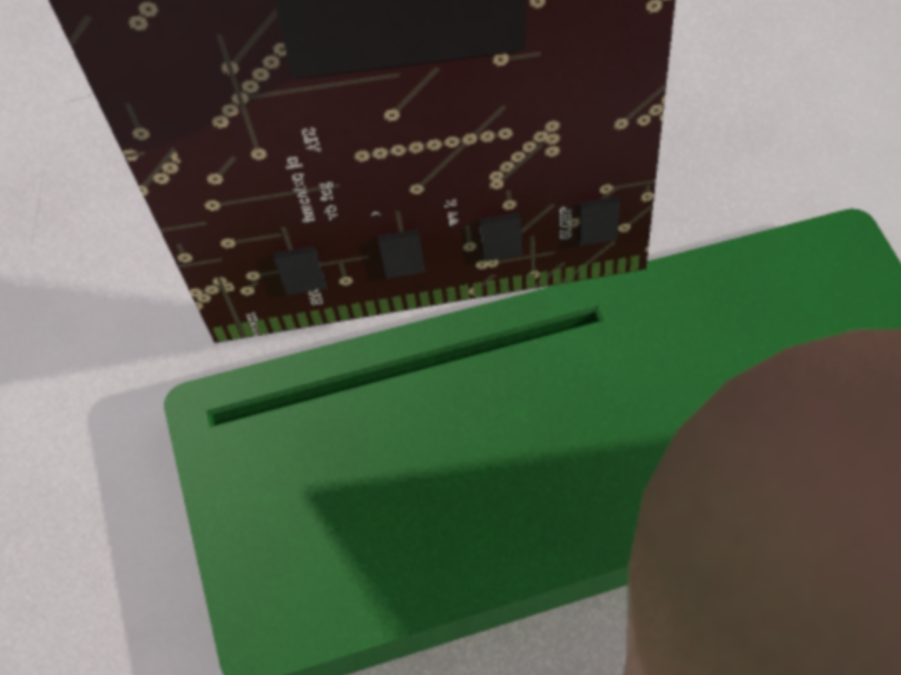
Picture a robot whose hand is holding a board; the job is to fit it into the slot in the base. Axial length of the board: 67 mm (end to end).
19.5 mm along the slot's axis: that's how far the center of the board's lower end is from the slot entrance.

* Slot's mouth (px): x=411, y=364
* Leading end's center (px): x=434, y=302
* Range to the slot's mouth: 19.1 cm
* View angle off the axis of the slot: 34°
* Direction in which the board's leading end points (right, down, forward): [-0.01, 0.47, 0.88]
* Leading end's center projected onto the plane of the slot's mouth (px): x=441, y=373
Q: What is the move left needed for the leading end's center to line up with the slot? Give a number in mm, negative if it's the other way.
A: 4.8
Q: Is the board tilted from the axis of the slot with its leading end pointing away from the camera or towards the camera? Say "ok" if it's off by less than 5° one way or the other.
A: ok
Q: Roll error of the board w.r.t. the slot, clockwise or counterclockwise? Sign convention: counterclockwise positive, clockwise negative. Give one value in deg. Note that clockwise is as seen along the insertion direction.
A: -7
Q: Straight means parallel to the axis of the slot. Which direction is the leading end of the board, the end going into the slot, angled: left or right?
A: right
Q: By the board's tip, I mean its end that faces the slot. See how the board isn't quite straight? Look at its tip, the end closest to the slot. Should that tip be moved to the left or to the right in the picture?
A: Left
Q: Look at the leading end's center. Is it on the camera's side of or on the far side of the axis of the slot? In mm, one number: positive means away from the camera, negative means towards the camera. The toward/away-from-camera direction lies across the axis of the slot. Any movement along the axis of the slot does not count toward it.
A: -2.5
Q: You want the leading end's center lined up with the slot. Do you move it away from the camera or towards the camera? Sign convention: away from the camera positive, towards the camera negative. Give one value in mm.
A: 2.5
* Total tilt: 2°
